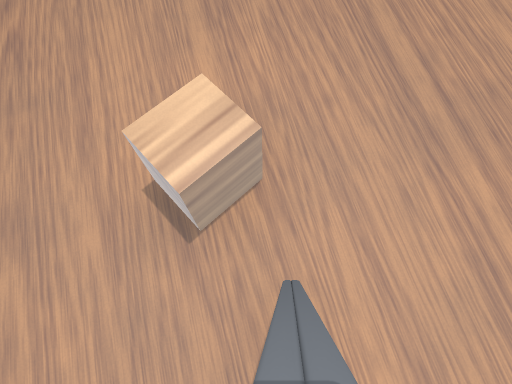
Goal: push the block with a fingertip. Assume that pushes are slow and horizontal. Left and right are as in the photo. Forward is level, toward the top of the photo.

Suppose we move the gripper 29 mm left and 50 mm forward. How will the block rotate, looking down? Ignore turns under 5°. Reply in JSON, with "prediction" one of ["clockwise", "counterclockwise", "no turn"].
{"prediction": "counterclockwise"}

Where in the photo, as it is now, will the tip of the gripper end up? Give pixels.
[221, 170]

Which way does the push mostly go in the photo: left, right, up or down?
up
